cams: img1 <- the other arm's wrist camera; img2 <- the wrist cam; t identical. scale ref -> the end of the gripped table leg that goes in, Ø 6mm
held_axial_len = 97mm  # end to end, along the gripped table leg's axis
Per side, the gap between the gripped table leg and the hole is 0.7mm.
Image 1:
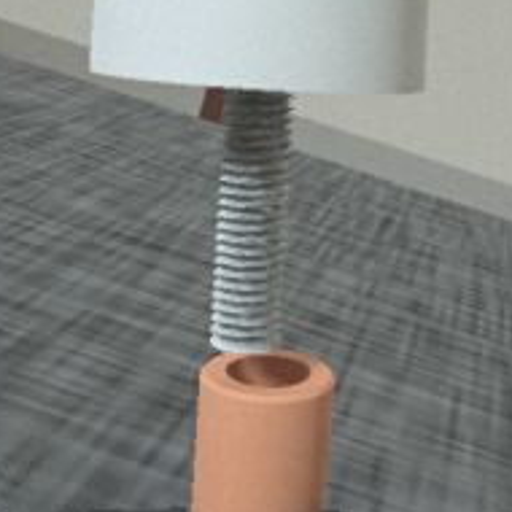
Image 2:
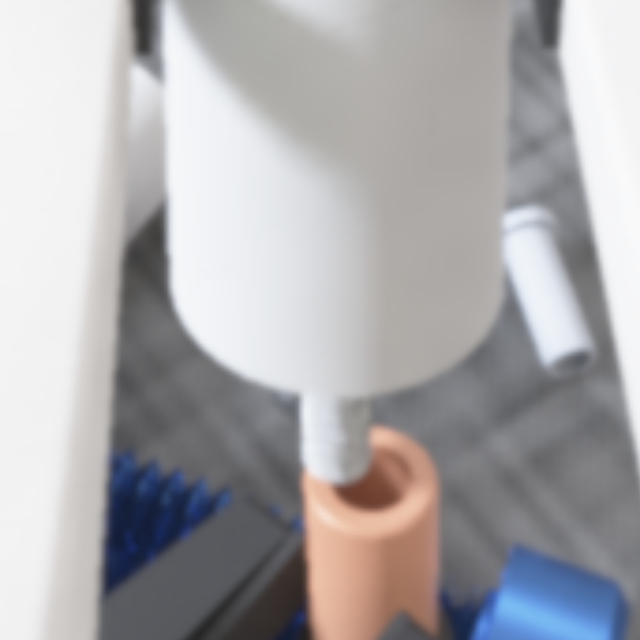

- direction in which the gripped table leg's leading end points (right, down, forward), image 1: [-0.07, 0.99, 0.09]
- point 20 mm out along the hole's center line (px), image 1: (285, 140)
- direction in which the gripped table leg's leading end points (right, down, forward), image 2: [0.04, 0.84, 0.54]
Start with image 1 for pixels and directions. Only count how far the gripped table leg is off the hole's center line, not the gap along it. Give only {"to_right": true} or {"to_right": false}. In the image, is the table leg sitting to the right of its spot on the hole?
{"to_right": false}
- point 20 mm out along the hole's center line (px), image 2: (366, 321)
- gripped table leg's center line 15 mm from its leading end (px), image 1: (256, 165)
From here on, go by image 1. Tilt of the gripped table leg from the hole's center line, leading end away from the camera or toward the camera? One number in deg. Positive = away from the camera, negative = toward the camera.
-3
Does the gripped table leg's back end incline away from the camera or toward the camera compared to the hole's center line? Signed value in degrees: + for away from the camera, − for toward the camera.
3
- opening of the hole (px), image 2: (370, 478)
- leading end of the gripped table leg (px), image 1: (245, 344)
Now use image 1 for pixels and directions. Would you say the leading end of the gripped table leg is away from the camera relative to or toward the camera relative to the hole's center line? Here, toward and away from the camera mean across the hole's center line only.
toward
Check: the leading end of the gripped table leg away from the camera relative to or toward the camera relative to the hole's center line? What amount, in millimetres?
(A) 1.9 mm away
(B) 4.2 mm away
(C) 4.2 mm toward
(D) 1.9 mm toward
D
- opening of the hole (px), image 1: (268, 370)
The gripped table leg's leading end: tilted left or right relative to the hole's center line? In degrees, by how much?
1° right
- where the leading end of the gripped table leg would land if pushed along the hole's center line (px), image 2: (338, 479)
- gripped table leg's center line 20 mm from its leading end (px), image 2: (337, 290)
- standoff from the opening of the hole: 3.0 mm
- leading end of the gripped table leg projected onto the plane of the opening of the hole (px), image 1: (243, 378)
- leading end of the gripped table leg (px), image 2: (337, 457)
